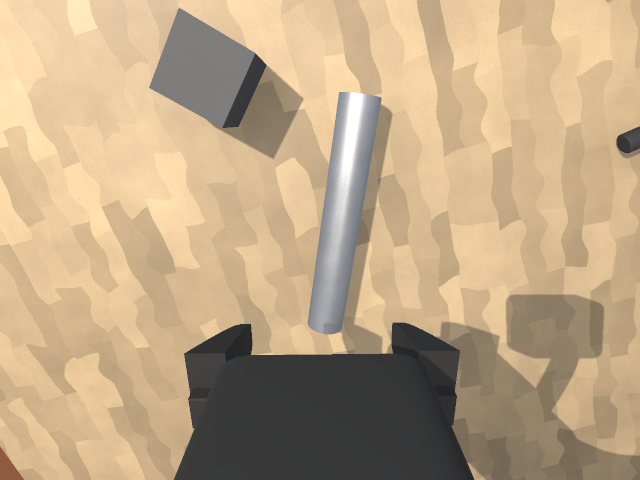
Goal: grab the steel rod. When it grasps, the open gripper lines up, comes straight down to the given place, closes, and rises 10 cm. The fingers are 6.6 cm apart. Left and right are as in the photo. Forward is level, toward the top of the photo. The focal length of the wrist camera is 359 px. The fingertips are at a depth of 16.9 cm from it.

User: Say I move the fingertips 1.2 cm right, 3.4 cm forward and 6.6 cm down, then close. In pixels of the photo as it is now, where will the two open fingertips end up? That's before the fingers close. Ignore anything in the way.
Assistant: (287, 225) and (394, 224)

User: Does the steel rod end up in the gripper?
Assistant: No.

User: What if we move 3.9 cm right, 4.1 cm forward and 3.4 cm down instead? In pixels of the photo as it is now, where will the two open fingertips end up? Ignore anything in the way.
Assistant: (332, 230) and (458, 228)

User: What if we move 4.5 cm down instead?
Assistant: (265, 291) and (377, 289)
